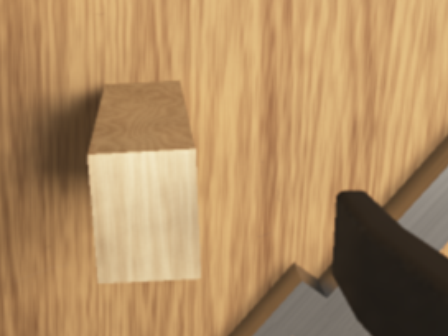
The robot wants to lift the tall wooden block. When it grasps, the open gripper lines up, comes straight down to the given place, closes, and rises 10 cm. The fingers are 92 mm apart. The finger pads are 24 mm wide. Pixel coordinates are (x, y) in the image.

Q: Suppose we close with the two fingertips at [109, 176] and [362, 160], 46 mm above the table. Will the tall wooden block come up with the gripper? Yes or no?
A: No
